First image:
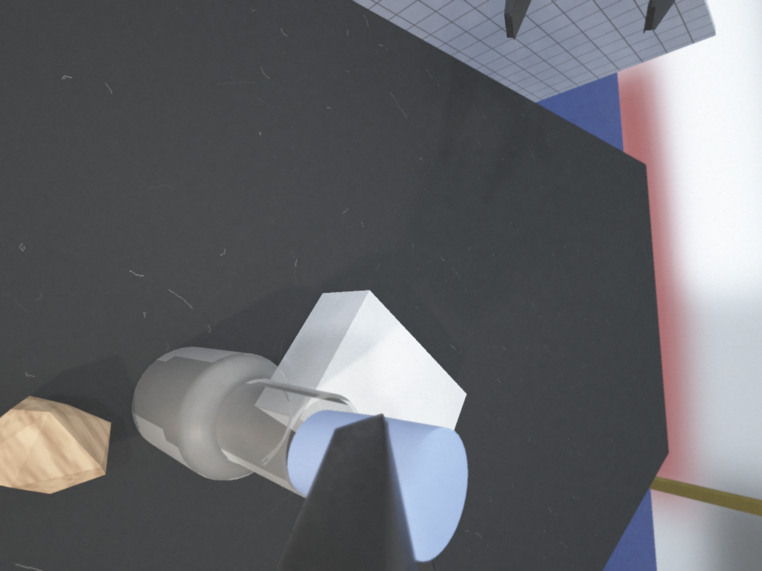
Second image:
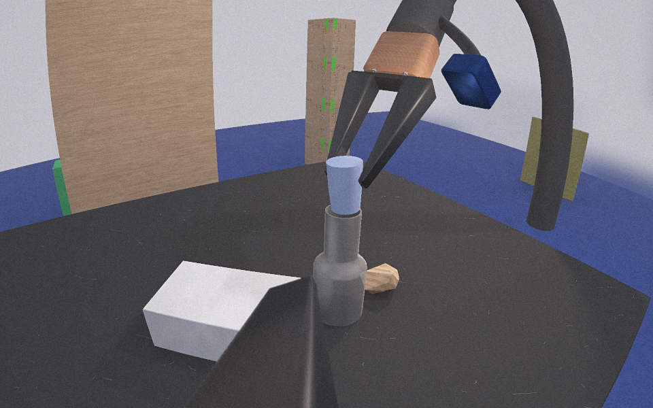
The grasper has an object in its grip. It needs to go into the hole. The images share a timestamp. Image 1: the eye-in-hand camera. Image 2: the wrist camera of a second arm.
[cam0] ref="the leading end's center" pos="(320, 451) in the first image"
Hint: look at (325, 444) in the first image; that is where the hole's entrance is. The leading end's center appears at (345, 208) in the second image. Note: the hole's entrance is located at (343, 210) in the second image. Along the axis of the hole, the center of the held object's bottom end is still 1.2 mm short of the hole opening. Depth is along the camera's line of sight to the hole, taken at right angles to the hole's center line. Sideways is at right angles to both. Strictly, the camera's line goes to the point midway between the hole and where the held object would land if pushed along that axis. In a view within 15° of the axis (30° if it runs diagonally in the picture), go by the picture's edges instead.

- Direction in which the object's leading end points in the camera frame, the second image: [0.04, 0.90, 0.42]
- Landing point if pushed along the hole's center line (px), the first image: (318, 450)
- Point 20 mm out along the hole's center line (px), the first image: (367, 458)
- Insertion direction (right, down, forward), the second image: [-0.03, 0.91, 0.41]
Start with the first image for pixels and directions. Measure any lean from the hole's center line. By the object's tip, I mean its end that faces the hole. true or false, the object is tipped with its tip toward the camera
true
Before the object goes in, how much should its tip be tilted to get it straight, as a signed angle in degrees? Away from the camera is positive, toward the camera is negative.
+4°
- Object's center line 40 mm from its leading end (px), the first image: (422, 486)
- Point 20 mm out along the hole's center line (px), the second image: (344, 189)
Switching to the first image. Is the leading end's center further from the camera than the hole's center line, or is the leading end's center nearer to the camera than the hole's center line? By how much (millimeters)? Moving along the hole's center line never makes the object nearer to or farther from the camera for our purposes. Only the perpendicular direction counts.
Nearer, 2.0 mm
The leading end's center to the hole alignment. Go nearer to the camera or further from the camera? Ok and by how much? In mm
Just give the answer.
Further, 2.0 mm
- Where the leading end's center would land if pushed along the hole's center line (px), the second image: (345, 209)
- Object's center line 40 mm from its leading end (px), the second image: (344, 166)
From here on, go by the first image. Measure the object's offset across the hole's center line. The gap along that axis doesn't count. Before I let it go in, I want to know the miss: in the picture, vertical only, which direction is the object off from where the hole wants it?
Down
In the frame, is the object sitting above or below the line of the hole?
Below
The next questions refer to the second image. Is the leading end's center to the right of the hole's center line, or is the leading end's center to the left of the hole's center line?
Right
